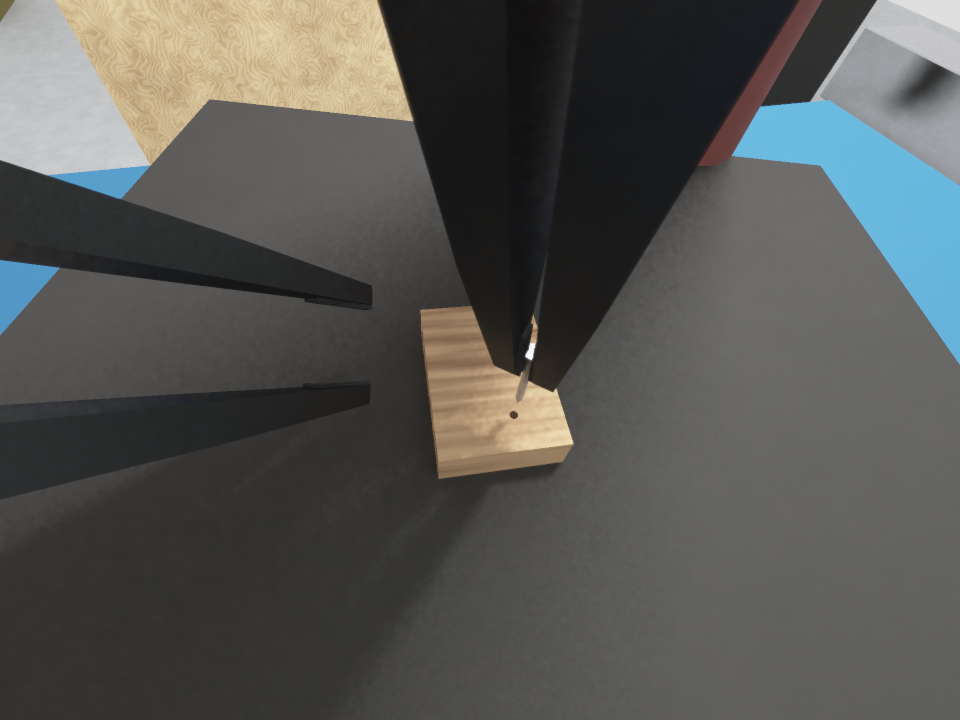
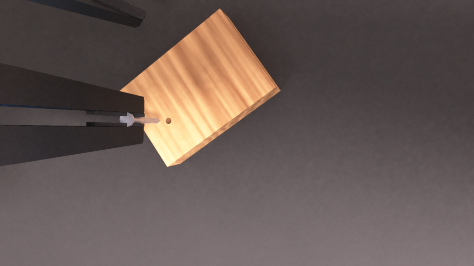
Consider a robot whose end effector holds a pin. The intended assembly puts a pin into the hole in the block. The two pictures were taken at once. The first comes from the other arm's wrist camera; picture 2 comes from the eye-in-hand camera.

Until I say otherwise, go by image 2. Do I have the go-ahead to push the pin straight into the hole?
Yes. It's lined up and straight, so slide it straight in.
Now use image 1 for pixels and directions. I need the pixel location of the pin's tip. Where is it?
(517, 402)
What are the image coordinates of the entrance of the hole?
(513, 414)
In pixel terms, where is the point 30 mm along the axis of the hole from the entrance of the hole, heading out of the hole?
(527, 369)
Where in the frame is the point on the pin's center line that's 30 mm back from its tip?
(532, 352)
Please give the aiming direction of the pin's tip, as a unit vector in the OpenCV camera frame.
[-0.08, 0.57, 0.82]
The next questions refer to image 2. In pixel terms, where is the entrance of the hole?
(168, 120)
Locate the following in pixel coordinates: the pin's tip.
(160, 120)
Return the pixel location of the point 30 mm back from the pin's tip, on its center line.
(127, 119)
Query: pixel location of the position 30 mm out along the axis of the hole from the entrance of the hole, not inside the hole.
(138, 119)
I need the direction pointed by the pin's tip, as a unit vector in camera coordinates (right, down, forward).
[0.25, -0.02, 0.97]
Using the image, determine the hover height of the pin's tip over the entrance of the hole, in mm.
9.3 mm
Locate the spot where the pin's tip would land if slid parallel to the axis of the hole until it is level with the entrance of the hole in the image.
(168, 121)
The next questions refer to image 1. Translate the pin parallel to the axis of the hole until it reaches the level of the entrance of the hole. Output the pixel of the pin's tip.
(513, 415)
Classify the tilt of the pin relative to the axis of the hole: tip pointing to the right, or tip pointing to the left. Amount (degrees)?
left, 0.1 deg
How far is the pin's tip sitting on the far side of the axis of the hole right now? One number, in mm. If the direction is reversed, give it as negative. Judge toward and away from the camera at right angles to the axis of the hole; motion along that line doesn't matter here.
-0.1
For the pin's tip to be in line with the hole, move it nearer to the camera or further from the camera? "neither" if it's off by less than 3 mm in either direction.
neither
